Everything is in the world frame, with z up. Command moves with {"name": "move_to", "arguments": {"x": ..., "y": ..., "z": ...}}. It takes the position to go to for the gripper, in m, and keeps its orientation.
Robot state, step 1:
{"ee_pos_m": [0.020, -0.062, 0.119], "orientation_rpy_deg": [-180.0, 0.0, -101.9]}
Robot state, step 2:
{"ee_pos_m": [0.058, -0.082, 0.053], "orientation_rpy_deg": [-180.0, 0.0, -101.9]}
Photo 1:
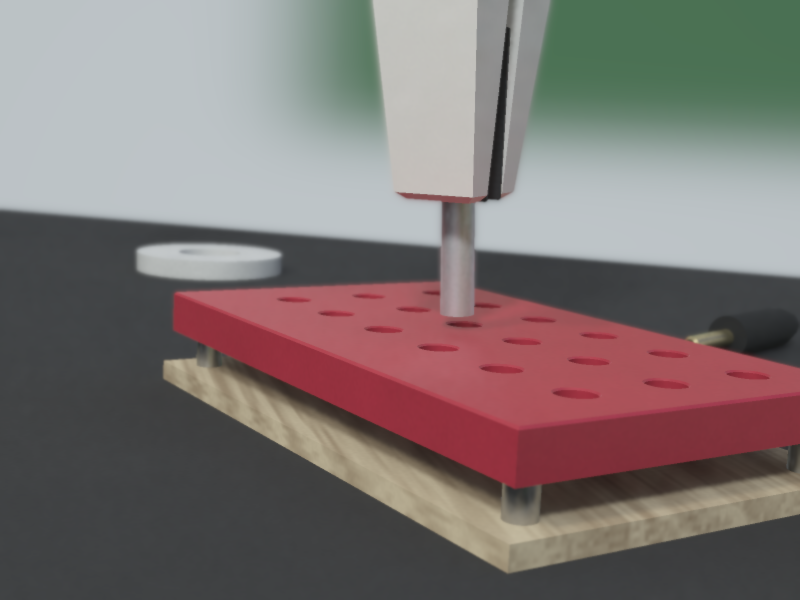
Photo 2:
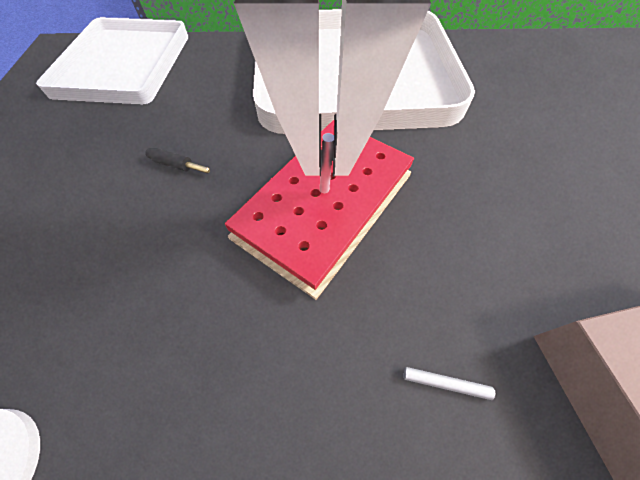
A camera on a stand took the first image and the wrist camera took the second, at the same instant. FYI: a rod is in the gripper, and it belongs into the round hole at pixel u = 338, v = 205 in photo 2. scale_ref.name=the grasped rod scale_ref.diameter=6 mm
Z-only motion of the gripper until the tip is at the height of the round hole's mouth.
{"name": "move_to", "arguments": {"x": 0.058, "y": -0.082, "z": 0.050}}
